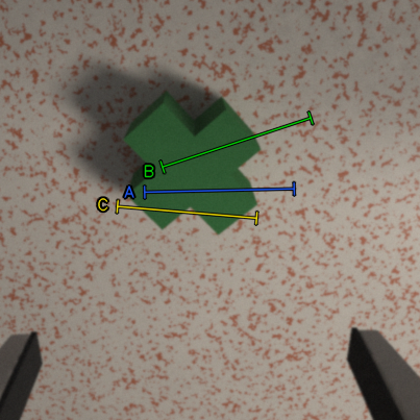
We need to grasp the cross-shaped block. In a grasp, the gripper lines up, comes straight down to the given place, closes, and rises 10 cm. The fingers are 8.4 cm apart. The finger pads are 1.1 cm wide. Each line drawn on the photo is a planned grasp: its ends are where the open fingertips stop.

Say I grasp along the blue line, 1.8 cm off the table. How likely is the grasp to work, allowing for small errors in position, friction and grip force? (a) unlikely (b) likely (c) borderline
a
